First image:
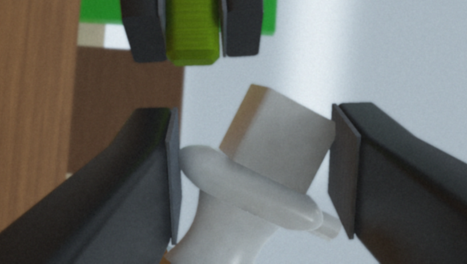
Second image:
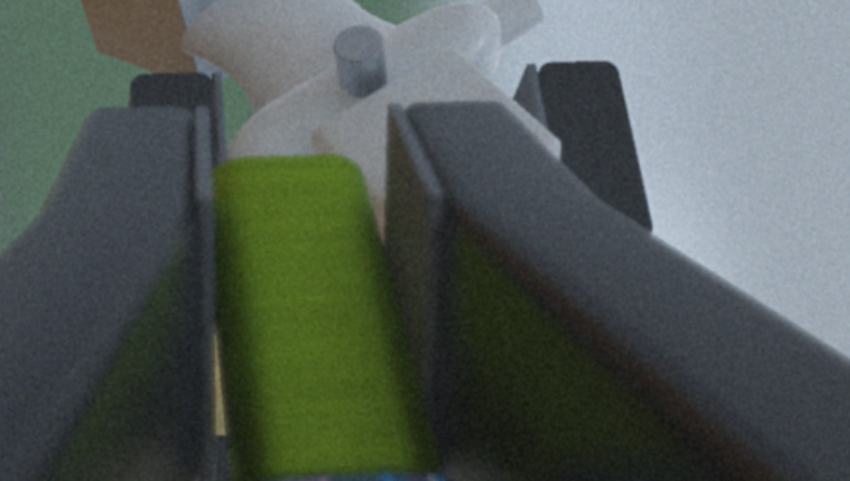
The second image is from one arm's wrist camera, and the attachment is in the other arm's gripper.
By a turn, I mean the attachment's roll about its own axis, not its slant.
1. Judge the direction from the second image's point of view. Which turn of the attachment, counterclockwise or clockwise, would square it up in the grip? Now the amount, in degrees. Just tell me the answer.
Clockwise, 12 degrees
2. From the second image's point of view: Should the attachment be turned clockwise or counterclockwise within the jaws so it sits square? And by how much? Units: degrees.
Clockwise, 12 degrees
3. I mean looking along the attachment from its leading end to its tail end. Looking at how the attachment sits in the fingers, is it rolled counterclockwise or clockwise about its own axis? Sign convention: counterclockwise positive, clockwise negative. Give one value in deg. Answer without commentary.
12
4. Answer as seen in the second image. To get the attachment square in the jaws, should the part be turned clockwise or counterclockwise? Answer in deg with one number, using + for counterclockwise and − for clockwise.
-12
